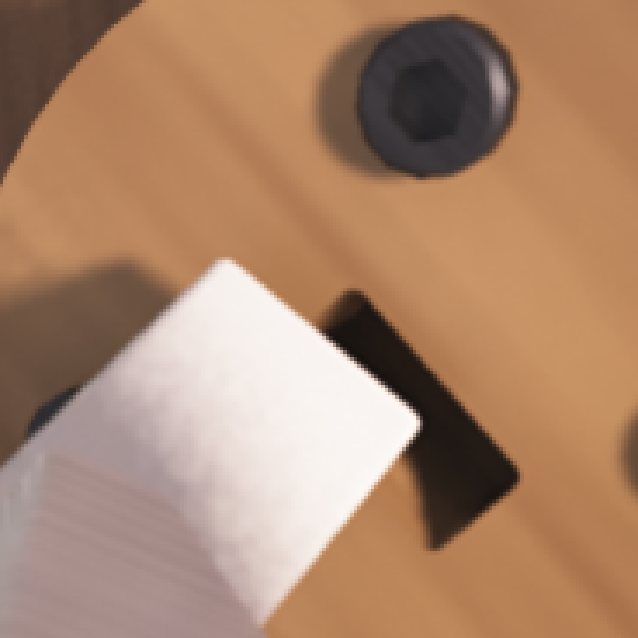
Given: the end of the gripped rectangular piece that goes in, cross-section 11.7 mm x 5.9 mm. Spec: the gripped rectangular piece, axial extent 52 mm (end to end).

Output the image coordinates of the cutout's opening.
(392, 422)
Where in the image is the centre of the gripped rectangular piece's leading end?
(287, 380)
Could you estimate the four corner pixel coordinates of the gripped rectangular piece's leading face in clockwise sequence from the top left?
(221, 253), (424, 422), (350, 501), (158, 340)
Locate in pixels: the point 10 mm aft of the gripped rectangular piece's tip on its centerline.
(189, 487)
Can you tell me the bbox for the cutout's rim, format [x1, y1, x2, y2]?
[264, 281, 527, 557]
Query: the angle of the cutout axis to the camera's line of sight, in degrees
25 deg
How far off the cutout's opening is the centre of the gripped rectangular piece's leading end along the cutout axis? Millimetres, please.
3.5 mm
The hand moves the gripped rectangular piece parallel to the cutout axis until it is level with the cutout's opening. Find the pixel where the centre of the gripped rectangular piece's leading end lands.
(316, 362)
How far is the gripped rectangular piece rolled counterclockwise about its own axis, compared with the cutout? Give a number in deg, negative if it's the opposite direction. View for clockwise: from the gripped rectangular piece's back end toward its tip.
5
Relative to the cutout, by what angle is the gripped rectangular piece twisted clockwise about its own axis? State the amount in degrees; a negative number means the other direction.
-5
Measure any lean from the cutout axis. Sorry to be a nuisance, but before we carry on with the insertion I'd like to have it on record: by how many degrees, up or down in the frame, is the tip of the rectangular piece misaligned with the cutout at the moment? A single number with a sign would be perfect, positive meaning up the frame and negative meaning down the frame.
+13°
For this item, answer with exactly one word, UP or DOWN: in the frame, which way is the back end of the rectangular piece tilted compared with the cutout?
DOWN
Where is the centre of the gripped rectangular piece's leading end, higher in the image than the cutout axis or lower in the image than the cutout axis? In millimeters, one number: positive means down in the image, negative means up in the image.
-2.2
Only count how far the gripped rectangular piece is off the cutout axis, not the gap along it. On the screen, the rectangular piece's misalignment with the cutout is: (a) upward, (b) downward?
(a) upward
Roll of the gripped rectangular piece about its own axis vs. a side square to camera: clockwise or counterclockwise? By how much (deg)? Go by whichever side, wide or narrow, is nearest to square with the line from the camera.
counterclockwise, 2 deg
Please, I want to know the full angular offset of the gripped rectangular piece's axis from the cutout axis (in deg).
13 deg
